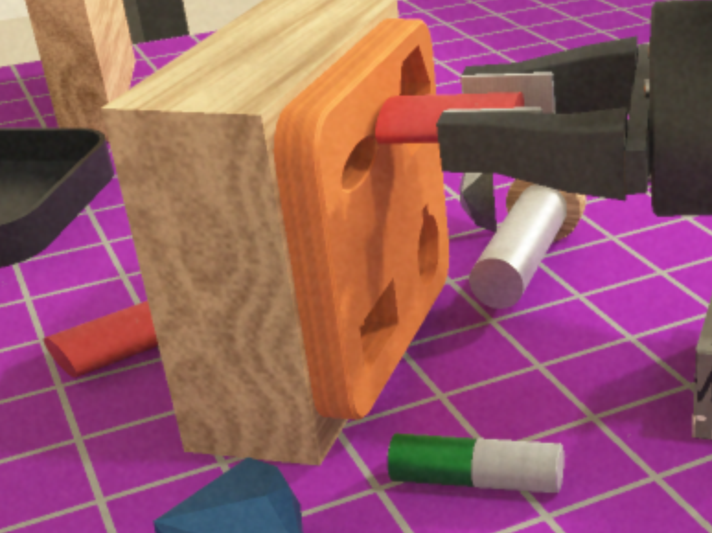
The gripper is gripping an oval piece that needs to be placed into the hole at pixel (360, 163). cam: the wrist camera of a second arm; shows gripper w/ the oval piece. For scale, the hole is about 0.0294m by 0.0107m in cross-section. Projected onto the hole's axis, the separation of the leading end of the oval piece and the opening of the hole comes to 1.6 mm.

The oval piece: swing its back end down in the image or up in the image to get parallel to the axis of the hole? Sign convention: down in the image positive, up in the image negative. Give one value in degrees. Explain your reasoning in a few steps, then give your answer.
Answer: Leading end at (386, 119)
10 mm back along its center line: (419, 118)
If it were straight, that would be at (419, 121)
The difference has a component of 2.3 px up in the image
At about 3.47 px/mm, that's 2.3 / 3.47 = 0.7 mm
Its back end leans asin(0.7 / 10) = 4° that way, so its leading end points down in the image
=> 4

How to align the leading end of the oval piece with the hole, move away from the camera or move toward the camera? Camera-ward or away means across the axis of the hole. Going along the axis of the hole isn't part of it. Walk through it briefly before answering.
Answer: Leading end at (386, 119), hole at (360, 163)
Gap along the axis ≈ 1.6 mm
Pushed straight in, it lands at (381, 119)
Its miss has a component of 20.7 px away from the camera
Scale that way ≈ 1.18 px/mm
Offset = 20.7 / 1.18 = 17.5 mm
=> Toward

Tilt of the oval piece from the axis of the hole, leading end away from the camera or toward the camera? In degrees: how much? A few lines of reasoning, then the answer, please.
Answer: If it were straight, the oval piece would be seen about 71° from end-on
It's seen about 76° from end-on
Its back end leans 76 - 71 = 5° away from the camera, so its leading end points toward the camera
=> Toward, 5°
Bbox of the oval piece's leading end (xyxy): [375, 96, 397, 144]
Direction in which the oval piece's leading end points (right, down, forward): [-0.99, 0.00, 0.13]
